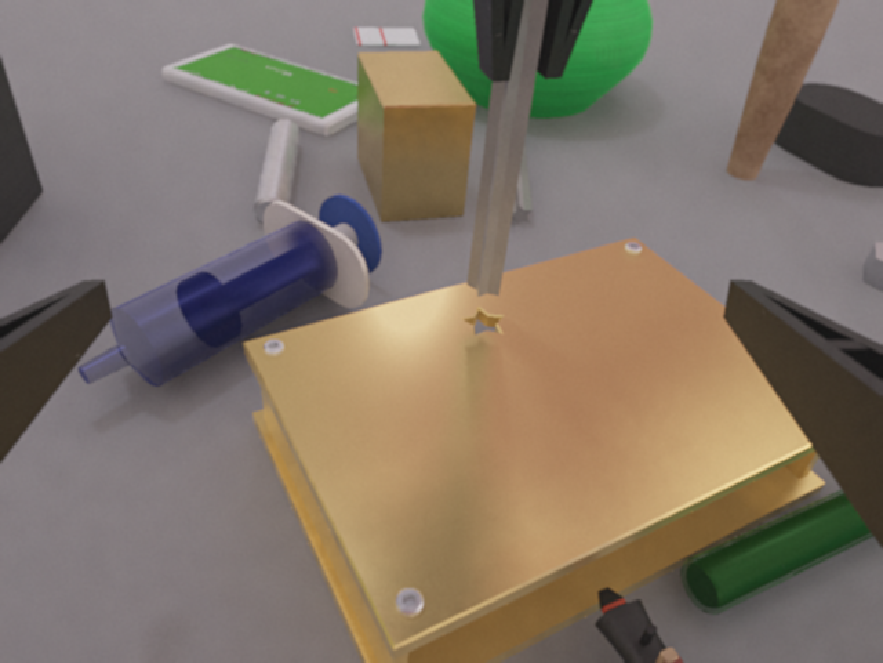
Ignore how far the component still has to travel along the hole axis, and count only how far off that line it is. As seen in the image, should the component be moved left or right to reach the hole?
Right
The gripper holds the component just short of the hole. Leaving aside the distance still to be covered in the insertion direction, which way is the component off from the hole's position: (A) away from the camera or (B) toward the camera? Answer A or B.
A
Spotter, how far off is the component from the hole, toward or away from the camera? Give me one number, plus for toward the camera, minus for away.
-2.2 mm
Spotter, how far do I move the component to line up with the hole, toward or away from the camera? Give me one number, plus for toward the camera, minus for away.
+2.2 mm
